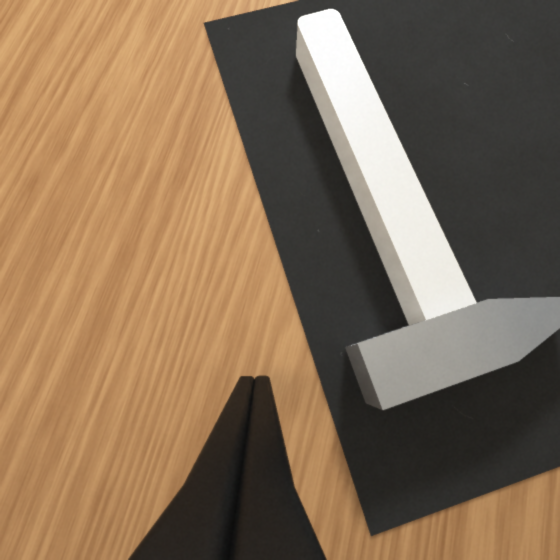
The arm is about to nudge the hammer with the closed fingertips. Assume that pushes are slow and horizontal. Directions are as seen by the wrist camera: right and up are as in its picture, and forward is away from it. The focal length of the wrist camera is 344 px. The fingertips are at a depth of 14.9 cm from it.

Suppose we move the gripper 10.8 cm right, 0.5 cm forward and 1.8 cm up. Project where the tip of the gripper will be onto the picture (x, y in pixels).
(496, 342)

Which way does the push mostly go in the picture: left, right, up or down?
right

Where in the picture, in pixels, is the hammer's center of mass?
(440, 323)

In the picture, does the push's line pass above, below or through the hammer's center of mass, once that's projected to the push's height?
Below it

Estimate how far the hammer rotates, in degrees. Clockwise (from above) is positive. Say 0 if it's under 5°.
-34

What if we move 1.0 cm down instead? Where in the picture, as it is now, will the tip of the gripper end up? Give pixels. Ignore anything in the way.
(254, 408)
